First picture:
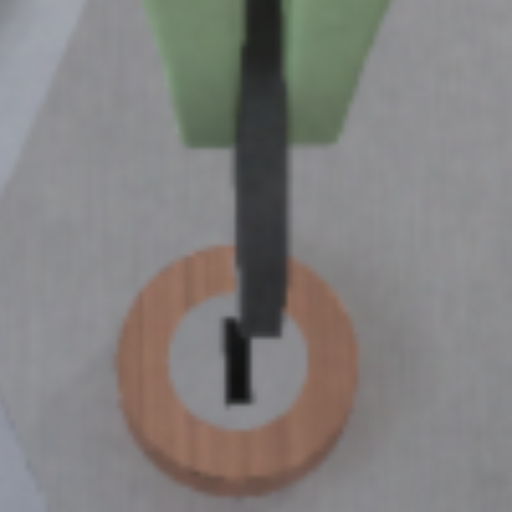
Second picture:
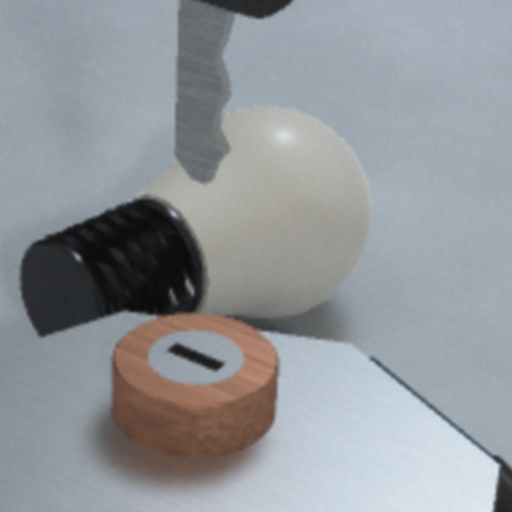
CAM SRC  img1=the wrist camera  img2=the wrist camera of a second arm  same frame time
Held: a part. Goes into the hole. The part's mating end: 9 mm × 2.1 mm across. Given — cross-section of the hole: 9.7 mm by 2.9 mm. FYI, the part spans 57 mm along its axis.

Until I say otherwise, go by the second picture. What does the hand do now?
It's lined up and straight, so slide it straight in.
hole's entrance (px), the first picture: (237, 360)
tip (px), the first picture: (245, 281)
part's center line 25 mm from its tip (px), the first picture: (252, 203)
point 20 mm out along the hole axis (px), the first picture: (240, 315)
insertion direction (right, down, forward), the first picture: [0.00, 0.31, 0.95]
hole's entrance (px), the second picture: (195, 357)
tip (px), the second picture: (202, 179)
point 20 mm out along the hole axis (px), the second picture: (199, 247)
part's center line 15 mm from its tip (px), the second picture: (205, 89)
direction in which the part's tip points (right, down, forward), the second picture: [-0.06, 0.88, 0.48]
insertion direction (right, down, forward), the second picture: [-0.06, 0.88, 0.48]
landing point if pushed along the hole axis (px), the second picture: (195, 358)
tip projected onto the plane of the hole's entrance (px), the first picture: (240, 358)

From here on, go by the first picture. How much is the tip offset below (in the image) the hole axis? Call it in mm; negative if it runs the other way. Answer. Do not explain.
0

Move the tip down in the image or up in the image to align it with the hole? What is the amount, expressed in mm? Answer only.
0 mm

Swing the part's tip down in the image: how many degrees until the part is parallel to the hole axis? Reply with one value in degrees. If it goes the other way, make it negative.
0
